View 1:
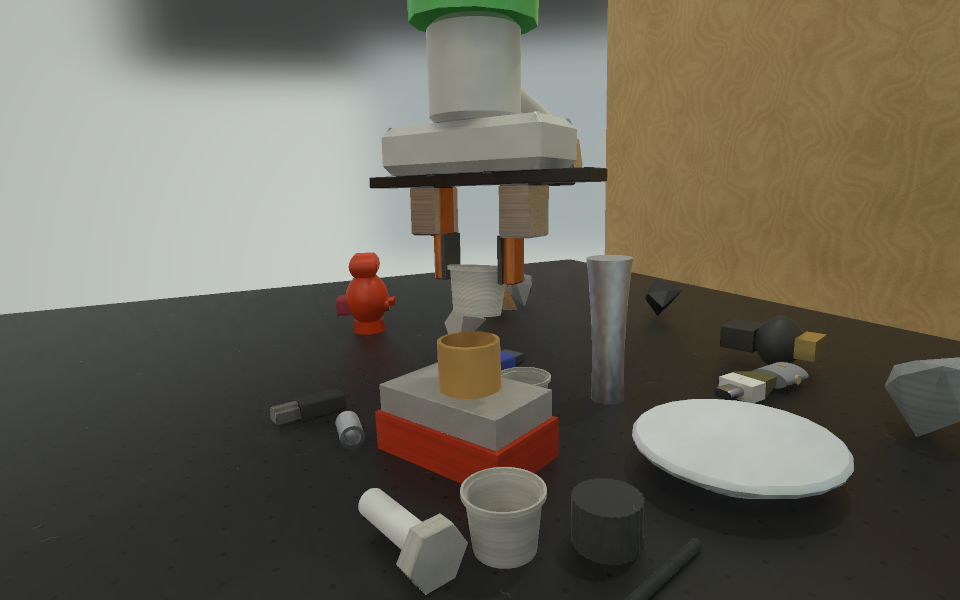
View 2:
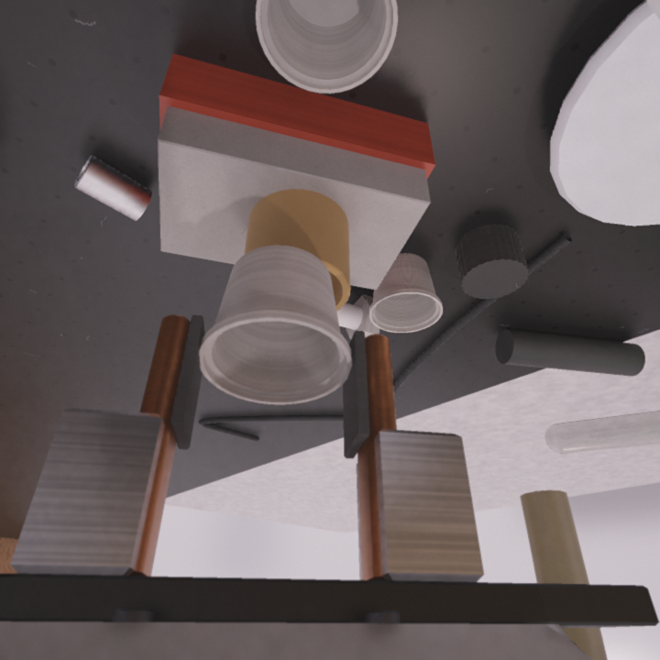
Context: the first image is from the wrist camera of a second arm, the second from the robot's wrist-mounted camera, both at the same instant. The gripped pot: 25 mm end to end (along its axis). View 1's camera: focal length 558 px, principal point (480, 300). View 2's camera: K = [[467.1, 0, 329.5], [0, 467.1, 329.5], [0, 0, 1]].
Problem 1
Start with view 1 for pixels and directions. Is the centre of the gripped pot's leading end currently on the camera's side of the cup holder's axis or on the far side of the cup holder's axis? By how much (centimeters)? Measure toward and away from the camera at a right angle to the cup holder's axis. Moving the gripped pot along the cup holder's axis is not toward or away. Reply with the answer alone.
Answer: far side, 1.58 cm
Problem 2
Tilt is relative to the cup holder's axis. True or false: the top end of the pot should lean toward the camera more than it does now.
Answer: True
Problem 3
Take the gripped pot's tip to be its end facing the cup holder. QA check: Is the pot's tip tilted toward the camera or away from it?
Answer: The tip is tilted 6° toward the camera.
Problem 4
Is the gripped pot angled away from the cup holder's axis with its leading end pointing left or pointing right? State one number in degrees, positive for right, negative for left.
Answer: -4
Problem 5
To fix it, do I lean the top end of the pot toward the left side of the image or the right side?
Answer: Left side
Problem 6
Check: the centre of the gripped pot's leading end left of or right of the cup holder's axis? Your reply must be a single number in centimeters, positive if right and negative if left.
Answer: 0.51
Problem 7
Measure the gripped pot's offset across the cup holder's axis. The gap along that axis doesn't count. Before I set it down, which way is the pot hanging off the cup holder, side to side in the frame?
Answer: Right
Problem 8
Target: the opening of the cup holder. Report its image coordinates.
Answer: (468, 339)
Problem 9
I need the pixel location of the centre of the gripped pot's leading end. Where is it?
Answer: (477, 313)
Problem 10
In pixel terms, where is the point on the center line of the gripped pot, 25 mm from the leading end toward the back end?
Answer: (478, 266)
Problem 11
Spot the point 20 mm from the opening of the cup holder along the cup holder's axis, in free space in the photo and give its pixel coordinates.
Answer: (466, 300)
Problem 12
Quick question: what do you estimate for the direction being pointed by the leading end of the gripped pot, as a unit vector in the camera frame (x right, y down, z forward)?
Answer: [-0.04, 0.99, 0.11]
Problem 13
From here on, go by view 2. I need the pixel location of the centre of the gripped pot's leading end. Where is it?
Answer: (281, 283)
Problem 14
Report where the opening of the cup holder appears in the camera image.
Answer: (295, 292)
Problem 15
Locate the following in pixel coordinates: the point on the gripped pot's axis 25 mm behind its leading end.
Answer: (276, 366)
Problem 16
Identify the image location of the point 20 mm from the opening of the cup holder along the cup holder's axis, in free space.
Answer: (292, 352)
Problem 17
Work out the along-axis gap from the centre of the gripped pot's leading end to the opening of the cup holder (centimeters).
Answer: 0.95 cm
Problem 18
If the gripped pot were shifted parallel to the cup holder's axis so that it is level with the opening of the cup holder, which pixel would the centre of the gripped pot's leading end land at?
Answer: (283, 254)
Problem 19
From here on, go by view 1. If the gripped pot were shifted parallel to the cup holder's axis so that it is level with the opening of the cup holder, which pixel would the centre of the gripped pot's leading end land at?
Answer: (477, 330)
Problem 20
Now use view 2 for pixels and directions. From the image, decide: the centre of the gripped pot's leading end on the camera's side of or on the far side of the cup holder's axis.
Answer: camera's side
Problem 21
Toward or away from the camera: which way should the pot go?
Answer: Away from the camera
